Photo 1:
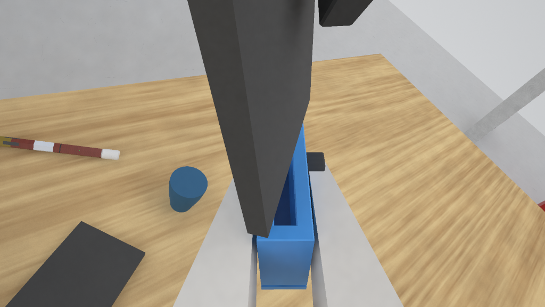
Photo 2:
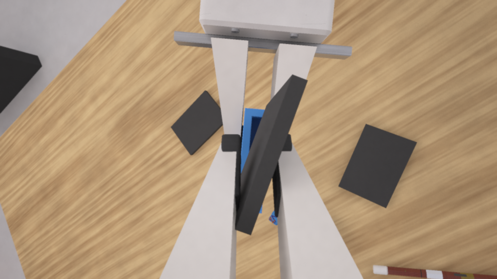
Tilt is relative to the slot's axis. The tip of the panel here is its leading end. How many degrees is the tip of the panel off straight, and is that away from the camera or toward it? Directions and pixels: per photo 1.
3.9°, away from the camera
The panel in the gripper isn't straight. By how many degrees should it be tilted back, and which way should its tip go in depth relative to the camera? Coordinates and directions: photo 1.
3.9°, tip toward the camera
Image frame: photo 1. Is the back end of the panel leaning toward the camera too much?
Yes
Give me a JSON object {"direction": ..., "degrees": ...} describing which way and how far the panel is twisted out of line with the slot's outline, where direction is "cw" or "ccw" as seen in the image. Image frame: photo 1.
{"direction": "cw", "degrees": 15.6}
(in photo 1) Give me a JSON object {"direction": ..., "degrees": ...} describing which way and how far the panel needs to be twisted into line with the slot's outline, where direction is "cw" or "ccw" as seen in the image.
{"direction": "ccw", "degrees": 15.6}
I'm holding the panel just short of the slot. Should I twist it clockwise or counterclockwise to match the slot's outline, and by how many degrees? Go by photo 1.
Counterclockwise, 15.6 degrees.
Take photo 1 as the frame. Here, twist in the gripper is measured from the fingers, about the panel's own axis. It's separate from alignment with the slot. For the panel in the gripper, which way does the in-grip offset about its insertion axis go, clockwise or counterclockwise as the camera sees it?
clockwise
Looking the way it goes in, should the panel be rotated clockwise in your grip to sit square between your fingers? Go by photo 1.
No
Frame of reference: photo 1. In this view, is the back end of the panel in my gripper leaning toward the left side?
Yes
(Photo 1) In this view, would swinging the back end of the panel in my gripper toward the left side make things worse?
Yes
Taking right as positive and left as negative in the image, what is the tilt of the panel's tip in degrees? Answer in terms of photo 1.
2.1°
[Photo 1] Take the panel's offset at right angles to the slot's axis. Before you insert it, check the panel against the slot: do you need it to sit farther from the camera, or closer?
Farther
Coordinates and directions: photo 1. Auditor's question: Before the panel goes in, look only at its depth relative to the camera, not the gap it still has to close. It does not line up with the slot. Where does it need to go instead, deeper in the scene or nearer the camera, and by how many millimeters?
Deeper in the scene, 7.6 mm
